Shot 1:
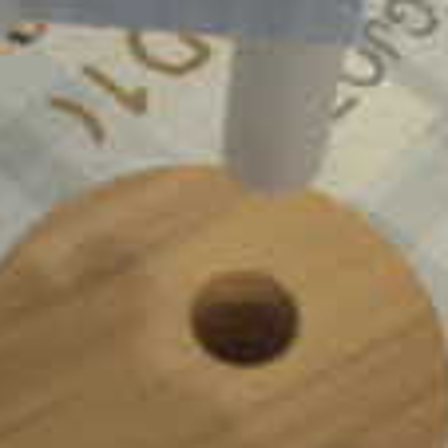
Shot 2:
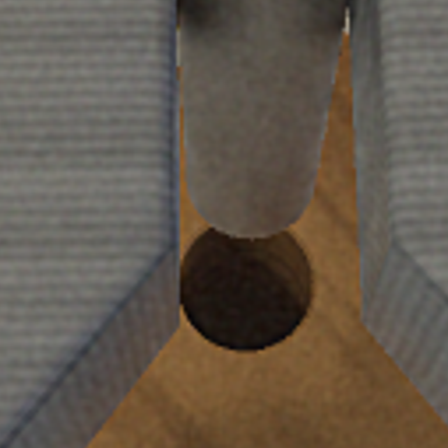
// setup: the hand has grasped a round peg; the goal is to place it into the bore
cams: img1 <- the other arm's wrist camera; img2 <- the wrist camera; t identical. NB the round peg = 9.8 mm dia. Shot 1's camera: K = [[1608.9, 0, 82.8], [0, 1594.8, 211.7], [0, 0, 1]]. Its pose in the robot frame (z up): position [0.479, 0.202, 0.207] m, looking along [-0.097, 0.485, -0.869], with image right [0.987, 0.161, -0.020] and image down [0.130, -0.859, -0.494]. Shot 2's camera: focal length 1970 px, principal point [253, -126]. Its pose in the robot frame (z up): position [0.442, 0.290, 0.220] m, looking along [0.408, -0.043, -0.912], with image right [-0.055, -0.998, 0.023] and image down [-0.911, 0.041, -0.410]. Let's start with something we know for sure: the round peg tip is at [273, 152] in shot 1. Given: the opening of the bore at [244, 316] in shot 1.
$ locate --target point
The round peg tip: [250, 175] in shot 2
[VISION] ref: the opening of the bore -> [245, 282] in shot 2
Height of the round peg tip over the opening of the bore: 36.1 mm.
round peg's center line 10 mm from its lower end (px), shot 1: [281, 94]
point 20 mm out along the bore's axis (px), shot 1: [257, 234]
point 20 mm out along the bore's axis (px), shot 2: [250, 230]
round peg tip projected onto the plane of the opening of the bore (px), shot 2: [242, 279]
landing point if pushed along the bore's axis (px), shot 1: [247, 315]
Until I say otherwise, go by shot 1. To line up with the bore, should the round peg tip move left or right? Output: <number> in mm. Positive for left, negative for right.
+0.3
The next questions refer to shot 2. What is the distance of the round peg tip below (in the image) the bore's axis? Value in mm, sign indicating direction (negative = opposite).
-0.3
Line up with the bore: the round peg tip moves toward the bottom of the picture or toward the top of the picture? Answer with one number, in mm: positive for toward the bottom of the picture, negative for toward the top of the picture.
+0.3
